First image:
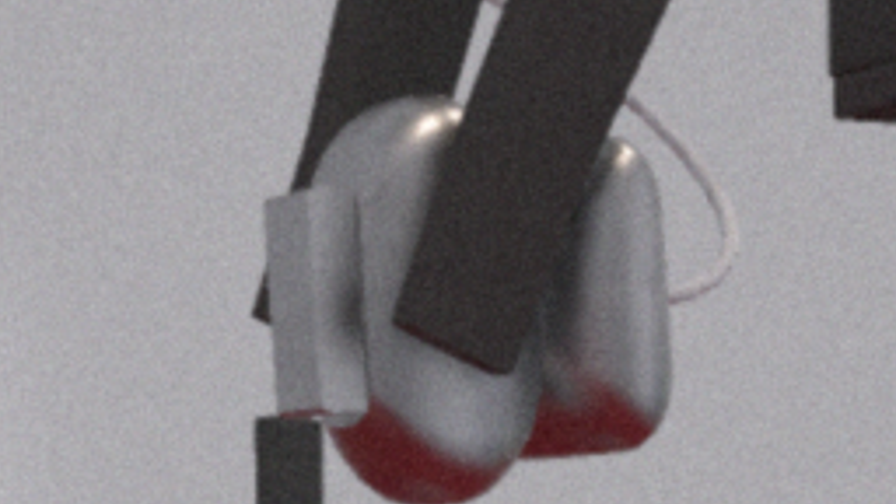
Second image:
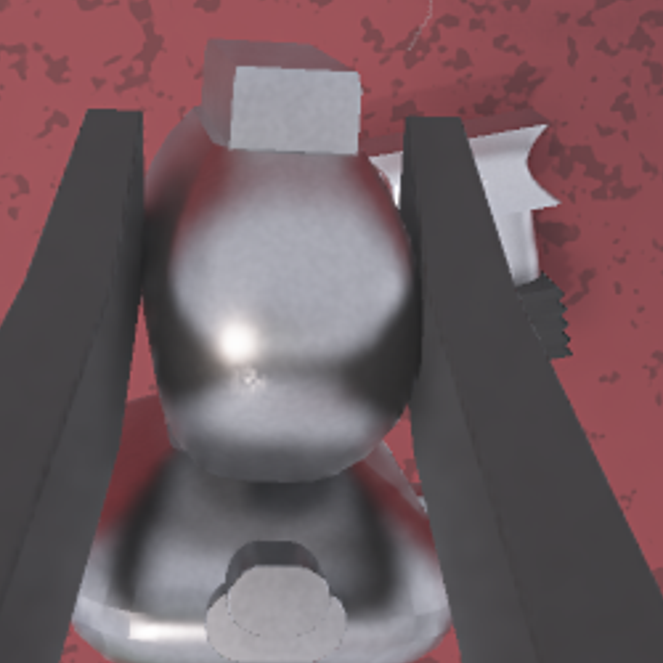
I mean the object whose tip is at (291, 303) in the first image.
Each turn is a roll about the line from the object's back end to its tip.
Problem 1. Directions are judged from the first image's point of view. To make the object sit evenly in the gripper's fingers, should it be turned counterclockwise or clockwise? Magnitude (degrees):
8° clockwise
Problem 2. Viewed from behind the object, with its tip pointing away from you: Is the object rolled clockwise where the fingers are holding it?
Yes
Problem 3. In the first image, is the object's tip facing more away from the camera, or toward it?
Toward
